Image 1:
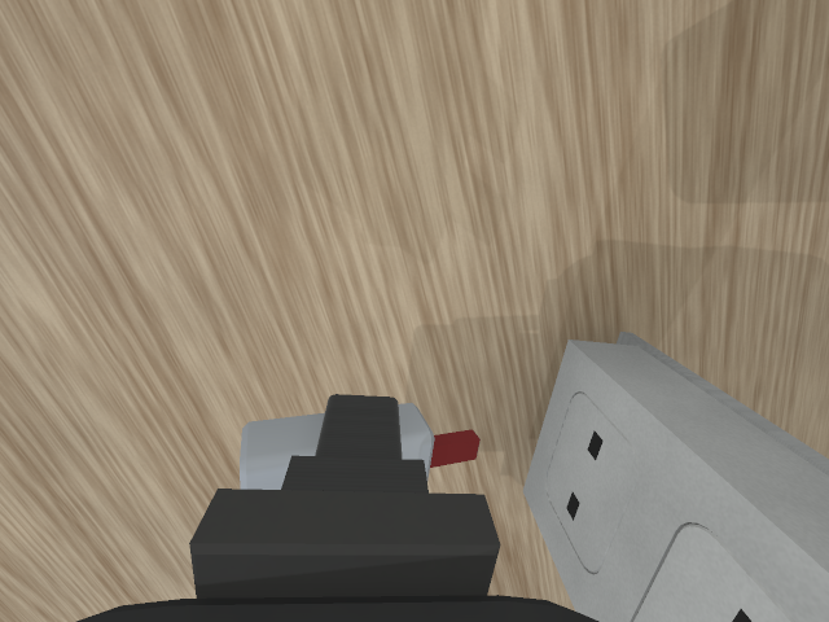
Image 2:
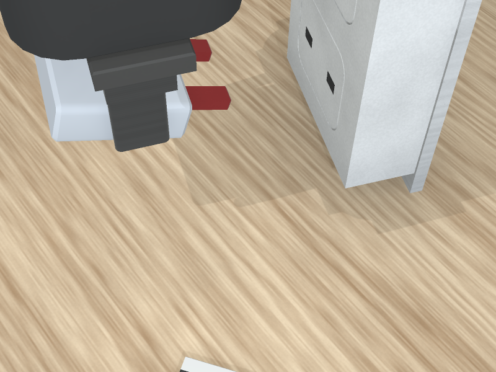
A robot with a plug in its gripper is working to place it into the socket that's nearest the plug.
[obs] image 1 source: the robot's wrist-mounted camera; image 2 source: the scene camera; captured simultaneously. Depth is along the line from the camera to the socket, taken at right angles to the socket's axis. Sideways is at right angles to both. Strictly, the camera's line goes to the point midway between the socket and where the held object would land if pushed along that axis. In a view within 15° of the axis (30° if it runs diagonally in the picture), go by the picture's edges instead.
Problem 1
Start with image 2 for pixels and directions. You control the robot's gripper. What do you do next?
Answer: Swing the plug's rear end 10.0° down in the image and 12.3° away from the camera, pivoting on its leading end. Shift the plug 1.6 mm down in the image and 1.6 mm away from the camera. Then guide it straight in.
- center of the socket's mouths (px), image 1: [583, 476]
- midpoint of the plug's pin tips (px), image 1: [468, 477]
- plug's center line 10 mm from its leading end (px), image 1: [435, 484]
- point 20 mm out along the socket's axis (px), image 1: [516, 473]
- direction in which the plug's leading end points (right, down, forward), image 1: [0.93, -0.02, 0.36]
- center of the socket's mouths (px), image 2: [319, 59]
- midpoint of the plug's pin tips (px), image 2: [218, 73]
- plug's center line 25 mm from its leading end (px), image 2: [142, 73]
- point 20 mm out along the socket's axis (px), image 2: [261, 70]
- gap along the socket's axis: 34.3 mm
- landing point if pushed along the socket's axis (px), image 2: [319, 54]
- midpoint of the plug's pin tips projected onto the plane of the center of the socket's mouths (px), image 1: [587, 482]
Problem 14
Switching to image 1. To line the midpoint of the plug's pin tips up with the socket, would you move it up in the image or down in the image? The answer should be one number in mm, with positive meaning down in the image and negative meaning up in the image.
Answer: -1.5
